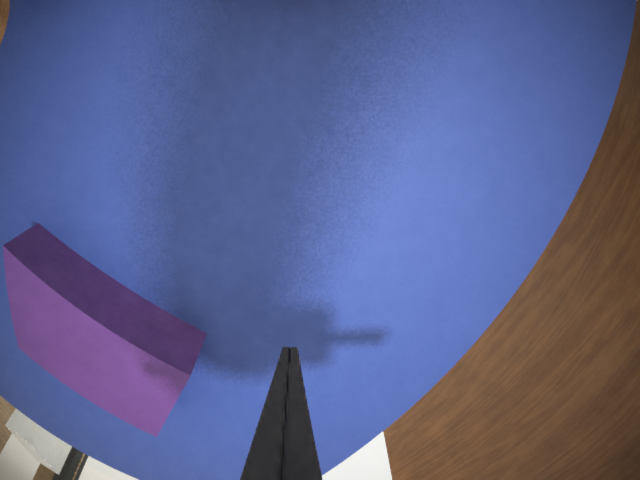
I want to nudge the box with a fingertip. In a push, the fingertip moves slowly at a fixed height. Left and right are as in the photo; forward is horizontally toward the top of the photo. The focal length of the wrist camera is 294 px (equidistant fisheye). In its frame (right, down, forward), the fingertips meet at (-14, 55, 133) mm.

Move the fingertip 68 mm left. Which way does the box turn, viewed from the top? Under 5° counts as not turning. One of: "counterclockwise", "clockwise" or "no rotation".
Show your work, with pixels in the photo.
The push goes from (290, 354) to (162, 345).
In the photo, it goes mostly left.
The center of mass is at (91, 345).
The push's line passes through the center of mass.
Pushing left, through the center of mass, slides it with almost no turn.
Answer: no rotation

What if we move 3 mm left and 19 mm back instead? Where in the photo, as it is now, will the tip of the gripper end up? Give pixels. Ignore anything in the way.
(287, 377)

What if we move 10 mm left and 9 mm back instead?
(273, 366)

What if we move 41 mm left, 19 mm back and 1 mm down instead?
(217, 372)

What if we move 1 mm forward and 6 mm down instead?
(291, 343)
